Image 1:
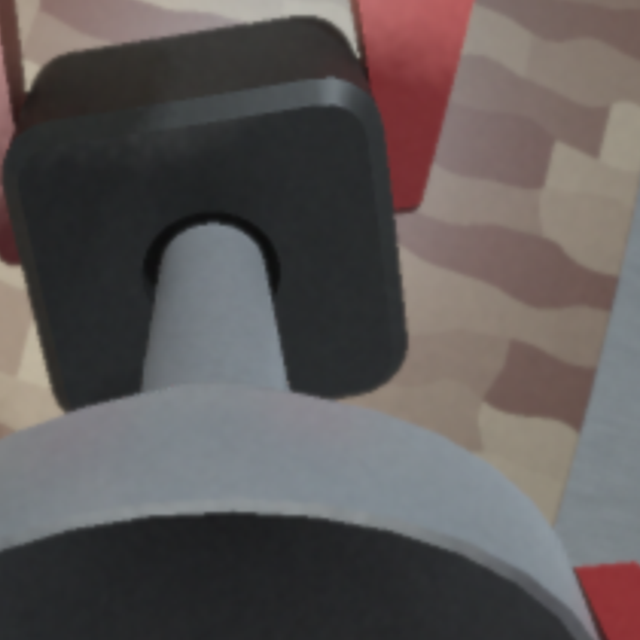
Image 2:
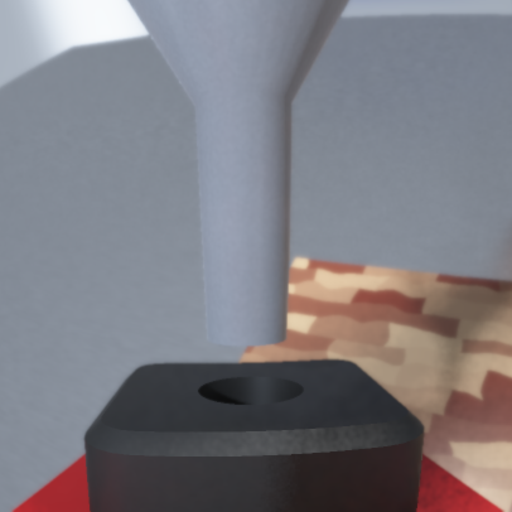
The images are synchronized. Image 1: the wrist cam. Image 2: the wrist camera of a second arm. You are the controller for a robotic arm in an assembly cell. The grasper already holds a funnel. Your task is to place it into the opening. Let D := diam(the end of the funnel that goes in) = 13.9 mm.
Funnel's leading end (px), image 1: (212, 271)
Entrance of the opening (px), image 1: (211, 274)
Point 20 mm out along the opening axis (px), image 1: (213, 364)
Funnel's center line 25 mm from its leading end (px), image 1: (214, 396)
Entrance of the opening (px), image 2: (250, 389)
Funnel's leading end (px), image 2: (246, 338)
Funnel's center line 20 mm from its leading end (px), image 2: (245, 195)
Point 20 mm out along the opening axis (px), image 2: (249, 258)
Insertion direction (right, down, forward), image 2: [0.02, 0.99, -0.10]
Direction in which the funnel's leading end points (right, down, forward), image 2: [0.01, 1.00, -0.09]
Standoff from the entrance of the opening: 8.8 mm
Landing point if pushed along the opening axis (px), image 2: (247, 398)
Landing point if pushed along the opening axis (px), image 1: (211, 235)

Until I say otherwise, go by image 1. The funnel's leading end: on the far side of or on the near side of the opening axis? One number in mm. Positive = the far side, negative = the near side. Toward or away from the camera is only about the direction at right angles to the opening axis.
-4.9

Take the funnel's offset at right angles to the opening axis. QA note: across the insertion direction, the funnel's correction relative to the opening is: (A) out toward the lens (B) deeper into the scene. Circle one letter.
B

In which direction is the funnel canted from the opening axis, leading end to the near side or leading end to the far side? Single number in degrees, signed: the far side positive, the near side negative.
0
